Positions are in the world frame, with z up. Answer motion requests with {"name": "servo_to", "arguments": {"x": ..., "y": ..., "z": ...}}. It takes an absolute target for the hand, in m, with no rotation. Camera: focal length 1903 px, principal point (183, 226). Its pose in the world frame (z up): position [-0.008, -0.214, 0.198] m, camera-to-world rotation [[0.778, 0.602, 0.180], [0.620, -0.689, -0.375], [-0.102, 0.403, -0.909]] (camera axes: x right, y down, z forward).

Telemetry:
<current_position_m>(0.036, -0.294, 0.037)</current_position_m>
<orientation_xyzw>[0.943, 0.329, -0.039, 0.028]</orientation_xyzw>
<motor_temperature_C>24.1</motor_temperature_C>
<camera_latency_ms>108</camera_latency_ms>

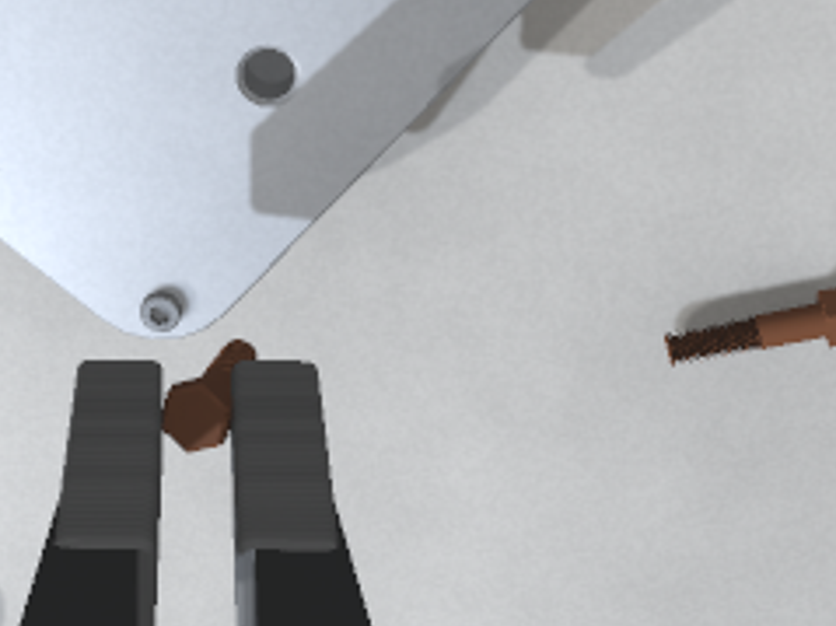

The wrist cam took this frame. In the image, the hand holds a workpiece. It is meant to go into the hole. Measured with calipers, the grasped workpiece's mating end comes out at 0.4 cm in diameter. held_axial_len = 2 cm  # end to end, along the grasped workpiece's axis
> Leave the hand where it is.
{"name": "servo_to", "arguments": {"x": 0.036, "y": -0.294, "z": 0.037}}
